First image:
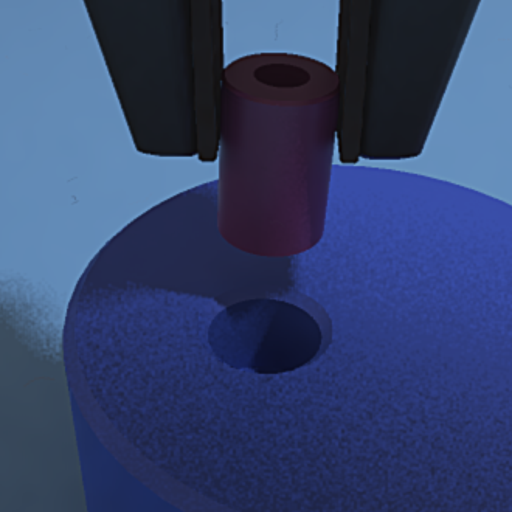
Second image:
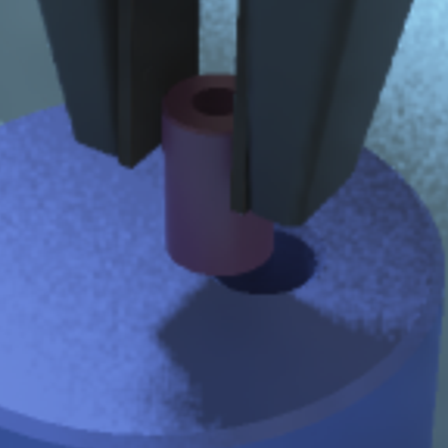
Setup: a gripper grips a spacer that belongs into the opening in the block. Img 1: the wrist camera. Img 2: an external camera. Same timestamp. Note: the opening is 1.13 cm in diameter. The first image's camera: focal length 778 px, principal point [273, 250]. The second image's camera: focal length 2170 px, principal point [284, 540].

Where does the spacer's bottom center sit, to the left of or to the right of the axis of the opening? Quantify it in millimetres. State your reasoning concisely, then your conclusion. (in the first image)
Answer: Bottom at [270, 224], opening at [265, 326]
Gap along the axis ≈ 6.7 mm
Pushed straight in, it lands at [268, 276]
Its miss has a component of 1.1 px to the right
Scale that way ≈ 9.7 px/mm
Offset = 1.1 / 9.7 = 0.1 mm
Answer: right, 0.1 mm
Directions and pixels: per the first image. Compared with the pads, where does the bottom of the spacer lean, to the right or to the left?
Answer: left
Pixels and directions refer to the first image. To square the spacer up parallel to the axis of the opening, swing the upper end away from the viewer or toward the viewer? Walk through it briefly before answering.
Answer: If it were straight, the spacer would be seen about 57° from end-on
It's seen about 55° from end-on
Its upper end leans 57 - 55 = 2° toward the viewer, so its bottom points away from the viewer
Answer: away
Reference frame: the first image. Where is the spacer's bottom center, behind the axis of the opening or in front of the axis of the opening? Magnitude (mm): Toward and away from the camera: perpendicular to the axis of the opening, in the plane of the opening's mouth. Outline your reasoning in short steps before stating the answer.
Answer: The first image: bottom at [270, 224], opening at [265, 326]
The second image: bottom at [219, 243], opening at [263, 254]
Let g be the gap along the axis, d the offset away from the first image's camera, and s the offset to the right in the first image
s ≈ 0.1 mm
In the first image it looks 10.4 mm out along the axis: 0.76 g + 0.65 d = 10.4
In the second image it looks 1.0 mm out along the axis: 0.79 g - 0.52 d + 0.32 s = 1.0
Solving: g = 6.6 mm, d = 8.2 mm
Answer: behind, 8.2 mm
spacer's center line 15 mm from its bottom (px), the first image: [280, 89]
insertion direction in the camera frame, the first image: [-0.04, 0.82, 0.57]
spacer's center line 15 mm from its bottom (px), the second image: [218, 114]
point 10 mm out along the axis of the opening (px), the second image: [264, 175]
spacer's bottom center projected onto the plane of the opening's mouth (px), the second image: [220, 295]
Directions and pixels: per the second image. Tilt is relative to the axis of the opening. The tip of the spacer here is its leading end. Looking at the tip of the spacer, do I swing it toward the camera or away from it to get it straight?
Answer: Away
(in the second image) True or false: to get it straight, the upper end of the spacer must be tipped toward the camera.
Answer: True
